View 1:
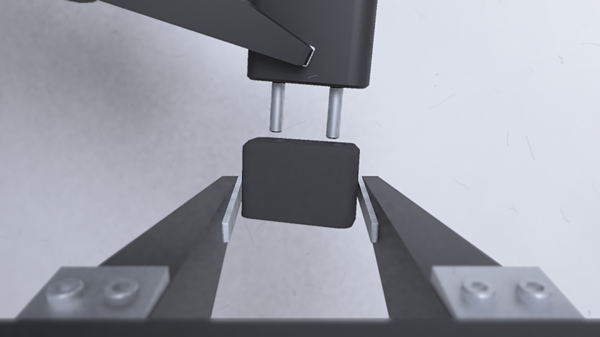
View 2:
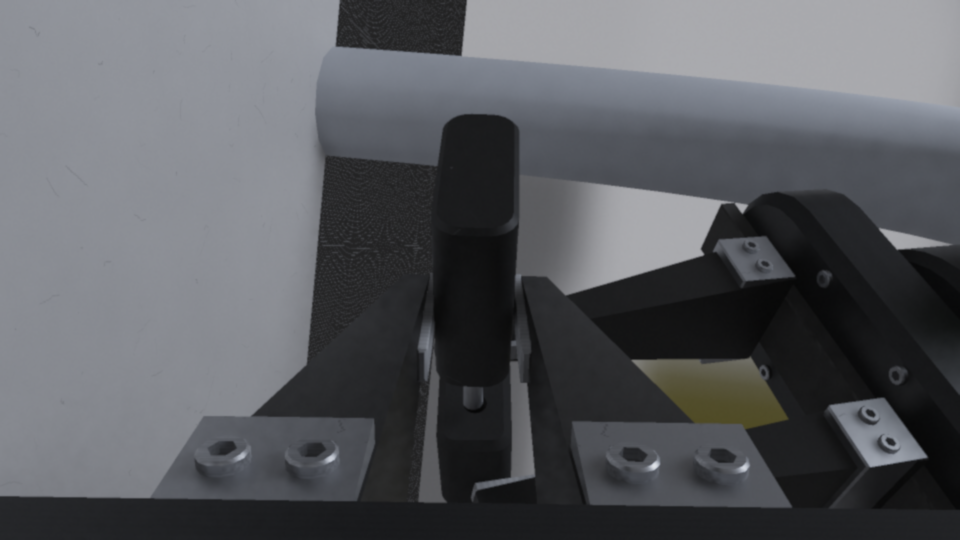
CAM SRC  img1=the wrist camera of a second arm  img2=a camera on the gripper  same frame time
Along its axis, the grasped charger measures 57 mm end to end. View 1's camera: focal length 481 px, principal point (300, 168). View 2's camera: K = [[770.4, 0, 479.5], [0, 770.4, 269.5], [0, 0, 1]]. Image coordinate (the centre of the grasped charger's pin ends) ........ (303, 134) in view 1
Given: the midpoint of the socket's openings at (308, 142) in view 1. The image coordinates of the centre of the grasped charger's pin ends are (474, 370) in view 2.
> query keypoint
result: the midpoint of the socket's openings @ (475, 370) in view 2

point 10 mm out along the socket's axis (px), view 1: (310, 111)
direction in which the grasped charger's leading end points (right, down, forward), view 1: [-0.07, 0.97, 0.22]
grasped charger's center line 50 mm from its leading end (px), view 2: (477, 196)
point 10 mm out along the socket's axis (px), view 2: (474, 342)
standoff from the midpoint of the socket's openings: 2 mm
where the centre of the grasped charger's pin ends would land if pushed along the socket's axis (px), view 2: (474, 377)
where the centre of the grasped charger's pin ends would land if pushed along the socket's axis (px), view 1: (303, 142)

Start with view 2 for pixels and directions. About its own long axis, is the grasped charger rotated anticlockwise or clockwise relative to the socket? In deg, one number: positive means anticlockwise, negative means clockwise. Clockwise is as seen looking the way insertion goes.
-2

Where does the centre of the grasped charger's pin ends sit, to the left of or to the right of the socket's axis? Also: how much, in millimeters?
0 mm

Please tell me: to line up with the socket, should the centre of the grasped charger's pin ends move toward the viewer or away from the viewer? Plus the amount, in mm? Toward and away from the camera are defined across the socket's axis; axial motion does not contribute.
away, 2 mm

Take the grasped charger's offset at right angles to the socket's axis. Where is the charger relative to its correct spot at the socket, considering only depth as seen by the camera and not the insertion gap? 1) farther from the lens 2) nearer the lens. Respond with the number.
2

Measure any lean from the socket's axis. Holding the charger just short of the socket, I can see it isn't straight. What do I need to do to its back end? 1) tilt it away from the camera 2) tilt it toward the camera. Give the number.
2

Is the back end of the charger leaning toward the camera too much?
No

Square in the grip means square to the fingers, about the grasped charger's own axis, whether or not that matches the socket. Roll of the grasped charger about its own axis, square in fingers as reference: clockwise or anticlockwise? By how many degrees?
clockwise, 2 degrees
